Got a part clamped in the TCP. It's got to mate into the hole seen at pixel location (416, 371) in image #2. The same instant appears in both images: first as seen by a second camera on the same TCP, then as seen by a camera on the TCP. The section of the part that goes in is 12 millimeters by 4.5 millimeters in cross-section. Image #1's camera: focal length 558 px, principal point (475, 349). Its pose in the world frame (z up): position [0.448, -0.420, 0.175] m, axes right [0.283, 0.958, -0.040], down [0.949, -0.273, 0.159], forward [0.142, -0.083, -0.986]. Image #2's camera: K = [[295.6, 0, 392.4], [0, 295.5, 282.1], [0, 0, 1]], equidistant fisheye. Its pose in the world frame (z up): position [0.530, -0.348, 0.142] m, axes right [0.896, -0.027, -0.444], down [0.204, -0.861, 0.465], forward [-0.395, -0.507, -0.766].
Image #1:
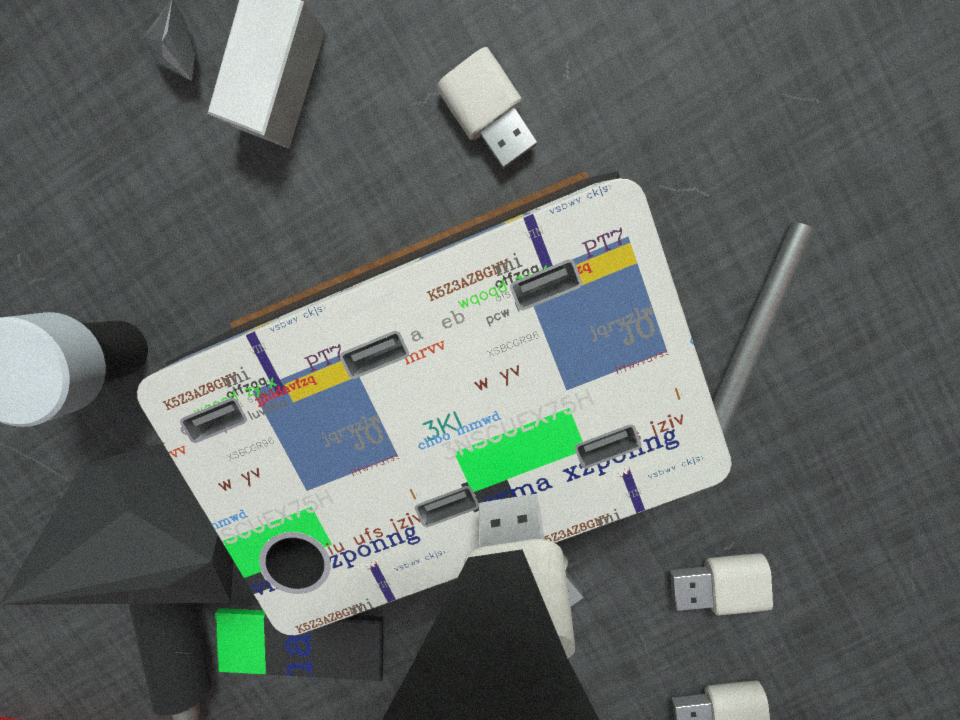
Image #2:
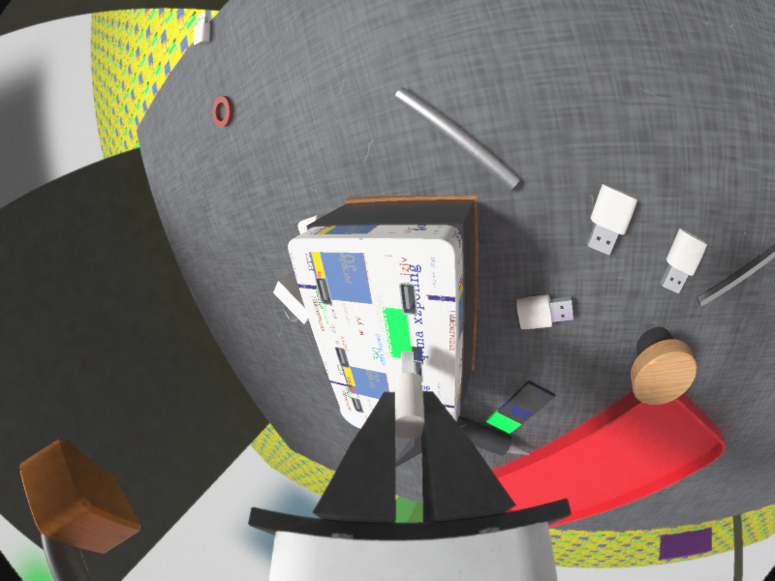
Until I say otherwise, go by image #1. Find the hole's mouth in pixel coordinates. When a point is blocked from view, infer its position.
(446, 506)

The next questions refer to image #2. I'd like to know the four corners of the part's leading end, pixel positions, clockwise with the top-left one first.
(401, 351), (413, 351), (411, 370), (400, 370)

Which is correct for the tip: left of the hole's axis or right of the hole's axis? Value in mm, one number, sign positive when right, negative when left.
-5.4

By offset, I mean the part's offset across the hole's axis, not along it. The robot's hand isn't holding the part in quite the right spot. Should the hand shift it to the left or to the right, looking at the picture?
It should shift it to the right.

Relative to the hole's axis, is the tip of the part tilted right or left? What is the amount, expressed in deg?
21.2 degrees left

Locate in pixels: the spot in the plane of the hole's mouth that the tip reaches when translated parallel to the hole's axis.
(413, 346)

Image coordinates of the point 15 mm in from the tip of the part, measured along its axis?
(408, 392)

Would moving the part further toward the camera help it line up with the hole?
No

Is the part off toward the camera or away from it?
toward

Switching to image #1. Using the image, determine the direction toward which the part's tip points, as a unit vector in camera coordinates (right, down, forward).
[0.00, -0.58, 0.81]

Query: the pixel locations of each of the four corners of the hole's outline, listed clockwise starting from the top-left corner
(416, 507), (468, 487), (477, 506), (425, 525)

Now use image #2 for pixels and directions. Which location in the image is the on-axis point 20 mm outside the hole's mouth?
(401, 405)

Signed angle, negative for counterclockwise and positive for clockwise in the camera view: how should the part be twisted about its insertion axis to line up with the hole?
-8.4°

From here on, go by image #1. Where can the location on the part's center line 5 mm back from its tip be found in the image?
(511, 525)

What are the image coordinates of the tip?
(509, 504)

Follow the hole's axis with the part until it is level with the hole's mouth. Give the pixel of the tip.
(507, 483)

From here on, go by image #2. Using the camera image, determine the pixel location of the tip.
(406, 360)

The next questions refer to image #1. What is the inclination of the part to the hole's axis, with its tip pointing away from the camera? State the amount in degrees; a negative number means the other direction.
-21.2

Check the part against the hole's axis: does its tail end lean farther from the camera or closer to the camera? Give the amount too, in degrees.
21.2 degrees farther
